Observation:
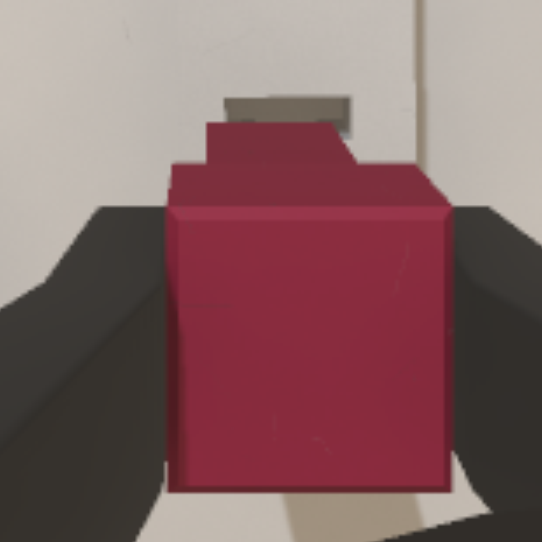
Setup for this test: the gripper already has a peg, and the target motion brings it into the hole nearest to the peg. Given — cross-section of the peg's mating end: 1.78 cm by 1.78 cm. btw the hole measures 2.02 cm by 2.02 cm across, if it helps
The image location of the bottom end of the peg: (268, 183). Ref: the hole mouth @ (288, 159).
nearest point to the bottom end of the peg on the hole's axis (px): (291, 186)

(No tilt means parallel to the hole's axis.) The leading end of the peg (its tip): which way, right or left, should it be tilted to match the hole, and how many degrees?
Right, 3°
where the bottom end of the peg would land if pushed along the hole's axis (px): (268, 157)
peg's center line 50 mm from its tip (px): (292, 279)

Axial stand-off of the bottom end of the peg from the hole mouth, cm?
Unclear when looking along the axis: roughly 1 to 3.2 cm. A look from the side would settle it.
